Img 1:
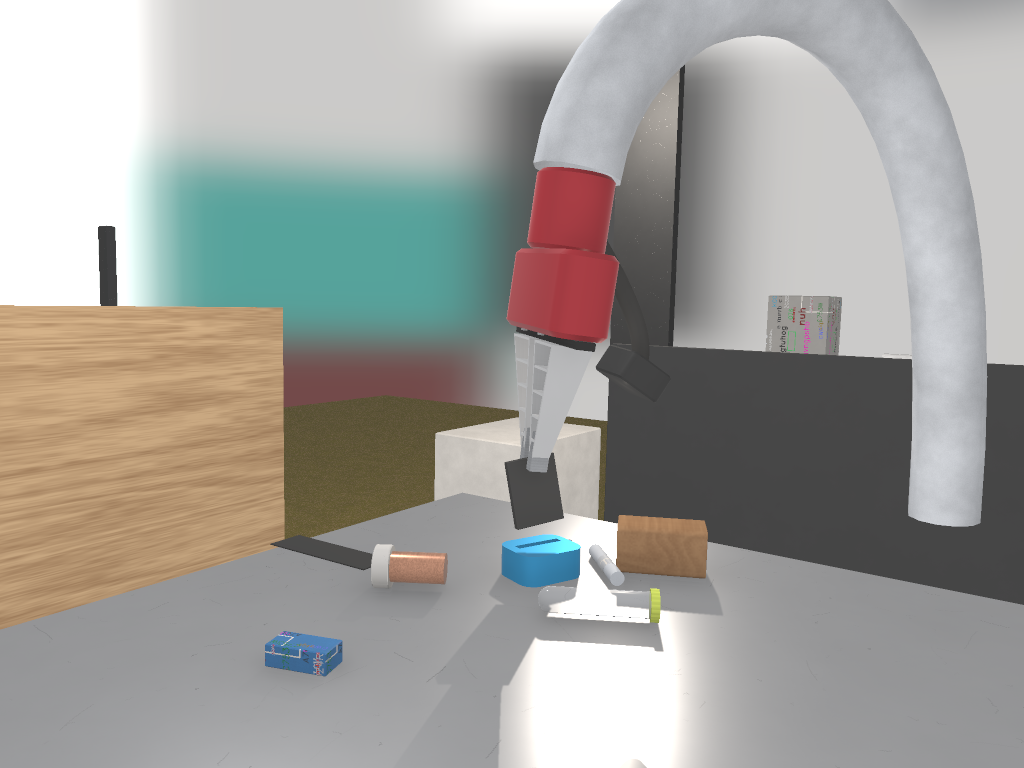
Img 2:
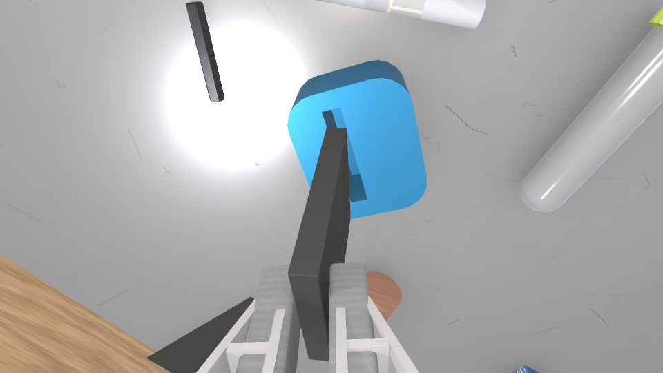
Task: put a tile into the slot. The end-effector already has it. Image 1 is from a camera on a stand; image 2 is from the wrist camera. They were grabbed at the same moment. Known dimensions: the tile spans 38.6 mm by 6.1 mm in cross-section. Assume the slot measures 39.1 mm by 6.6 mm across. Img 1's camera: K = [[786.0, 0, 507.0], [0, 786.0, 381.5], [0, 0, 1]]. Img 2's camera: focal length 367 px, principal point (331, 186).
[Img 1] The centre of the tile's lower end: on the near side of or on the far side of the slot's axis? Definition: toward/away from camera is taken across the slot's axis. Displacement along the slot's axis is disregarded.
far side
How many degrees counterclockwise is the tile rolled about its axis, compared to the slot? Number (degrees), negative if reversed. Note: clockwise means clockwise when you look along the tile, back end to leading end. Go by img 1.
-13.9
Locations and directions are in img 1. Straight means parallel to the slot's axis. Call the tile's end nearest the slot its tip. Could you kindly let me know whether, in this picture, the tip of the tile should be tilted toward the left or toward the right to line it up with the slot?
The tip should be tilted toward the left.
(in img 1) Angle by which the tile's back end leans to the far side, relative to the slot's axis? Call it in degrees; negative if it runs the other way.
1.2
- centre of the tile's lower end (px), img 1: (539, 523)
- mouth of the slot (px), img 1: (538, 543)
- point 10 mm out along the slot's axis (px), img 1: (538, 530)
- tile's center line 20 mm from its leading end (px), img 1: (535, 498)
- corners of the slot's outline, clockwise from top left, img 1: (514, 546), (556, 538), (561, 540), (519, 548)
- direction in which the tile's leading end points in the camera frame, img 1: [0.16, 0.98, 0.07]
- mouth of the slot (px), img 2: (346, 158)
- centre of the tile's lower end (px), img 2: (339, 176)
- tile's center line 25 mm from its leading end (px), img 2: (329, 234)
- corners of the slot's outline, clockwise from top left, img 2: (321, 112), (340, 107), (367, 199), (351, 202)
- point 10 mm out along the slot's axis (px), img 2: (345, 172)
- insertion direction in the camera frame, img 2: [0.06, -0.54, 0.84]
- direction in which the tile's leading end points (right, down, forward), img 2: [0.14, -0.67, 0.73]
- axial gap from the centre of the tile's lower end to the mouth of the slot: 15.0 mm
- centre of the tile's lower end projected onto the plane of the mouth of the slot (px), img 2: (341, 155)
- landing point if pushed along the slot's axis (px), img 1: (539, 542)
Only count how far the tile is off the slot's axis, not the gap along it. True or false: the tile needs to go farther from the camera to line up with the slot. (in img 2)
True
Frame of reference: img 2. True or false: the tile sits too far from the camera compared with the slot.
False
